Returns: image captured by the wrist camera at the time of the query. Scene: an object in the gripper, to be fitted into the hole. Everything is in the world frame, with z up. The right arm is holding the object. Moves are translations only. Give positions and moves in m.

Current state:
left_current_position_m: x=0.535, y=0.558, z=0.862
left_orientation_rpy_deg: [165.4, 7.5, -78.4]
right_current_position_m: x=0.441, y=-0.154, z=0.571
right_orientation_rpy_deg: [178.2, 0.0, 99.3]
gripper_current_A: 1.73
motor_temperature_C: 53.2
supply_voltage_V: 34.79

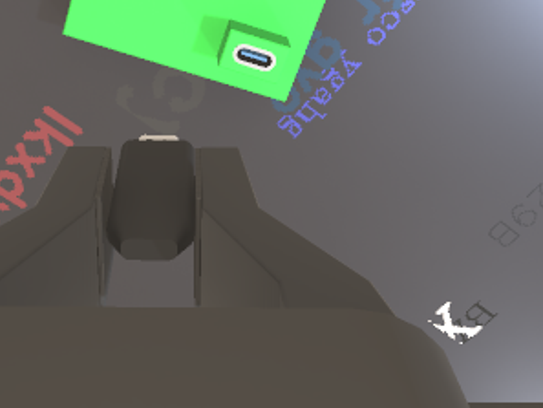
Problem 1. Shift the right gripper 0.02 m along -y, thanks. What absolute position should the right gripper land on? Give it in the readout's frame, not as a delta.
x=0.441, y=-0.174, z=0.571
